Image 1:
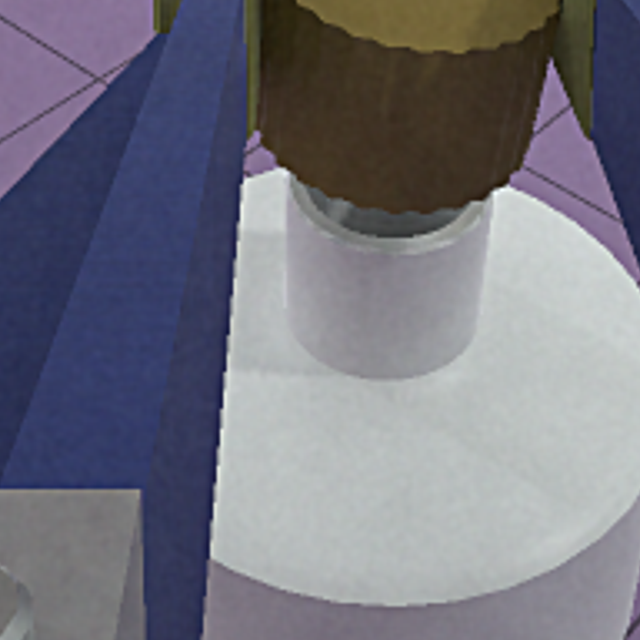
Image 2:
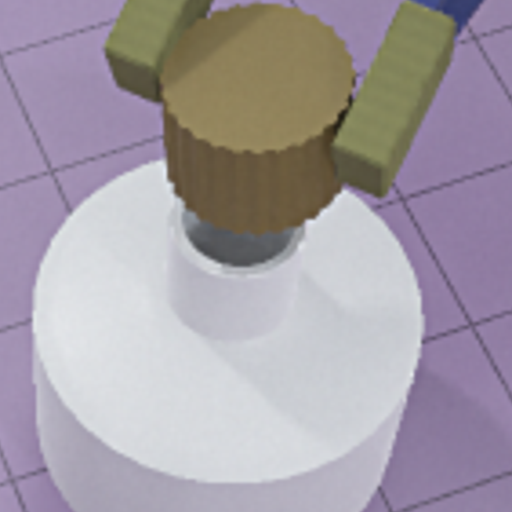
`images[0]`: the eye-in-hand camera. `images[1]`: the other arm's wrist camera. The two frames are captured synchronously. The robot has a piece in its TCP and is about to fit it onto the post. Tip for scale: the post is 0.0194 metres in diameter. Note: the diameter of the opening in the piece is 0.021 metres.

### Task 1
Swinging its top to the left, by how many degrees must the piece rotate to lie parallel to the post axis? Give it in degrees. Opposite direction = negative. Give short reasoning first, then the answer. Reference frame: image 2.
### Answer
Bottom at (257, 160)
10 mm back along its center line: (257, 111)
If it were straight, that would be at (263, 113)
The difference has a component of 6.5 px to the left
At about 7.64 px/mm, that's 6.5 / 7.64 = 0.9 mm
Its top leans asin(0.9 / 10) = 5° that way, so its bottom points to the right
=> -5
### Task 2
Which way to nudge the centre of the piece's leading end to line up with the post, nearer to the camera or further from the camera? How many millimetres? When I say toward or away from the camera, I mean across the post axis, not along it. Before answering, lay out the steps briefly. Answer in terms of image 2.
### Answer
Image 2: bottom at (257, 160), post at (238, 219)
Image 1: bottom at (390, 116), post at (389, 178)
Let g be the gap along the axis, d the offset away from image 2's camera, and s the offset to the right in image 2
s ≈ 1.5 mm
In image 2 it looks 8.1 mm out along the axis: 0.58 g + 0.81 d = 8.1
In image 1 it looks 5.4 mm out along the axis: 0.74 g - 0.61 d - 0.27 s = 5.4
Solving: g = 10.1 mm, d = 2.8 mm
=> 2.8 mm nearer
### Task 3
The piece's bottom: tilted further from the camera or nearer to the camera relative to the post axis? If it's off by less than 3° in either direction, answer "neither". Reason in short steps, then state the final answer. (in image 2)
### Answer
If it were straight, the piece would be seen about 37° from end-on
It's seen about 39° from end-on
Its top leans 39 - 37 = 2° further from the camera, so its bottom points nearer to the camera
=> neither
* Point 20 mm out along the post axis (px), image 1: (399, 4)
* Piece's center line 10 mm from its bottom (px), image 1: (405, 26)
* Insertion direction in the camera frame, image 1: [-0.02, 0.81, 0.58]
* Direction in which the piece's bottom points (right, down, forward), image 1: [-0.11, 0.81, 0.57]
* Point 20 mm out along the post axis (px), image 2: (250, 129)
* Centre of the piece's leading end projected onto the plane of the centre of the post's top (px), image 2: (251, 204)
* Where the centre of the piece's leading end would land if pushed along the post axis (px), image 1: (385, 200)
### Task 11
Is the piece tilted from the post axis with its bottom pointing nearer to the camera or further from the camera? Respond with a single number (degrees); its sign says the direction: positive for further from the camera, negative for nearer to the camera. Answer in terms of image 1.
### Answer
-1
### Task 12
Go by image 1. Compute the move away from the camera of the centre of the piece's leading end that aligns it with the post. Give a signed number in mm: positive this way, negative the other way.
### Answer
3.1
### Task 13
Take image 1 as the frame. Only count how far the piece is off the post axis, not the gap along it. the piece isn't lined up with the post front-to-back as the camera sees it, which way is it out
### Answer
forward, toward the camera
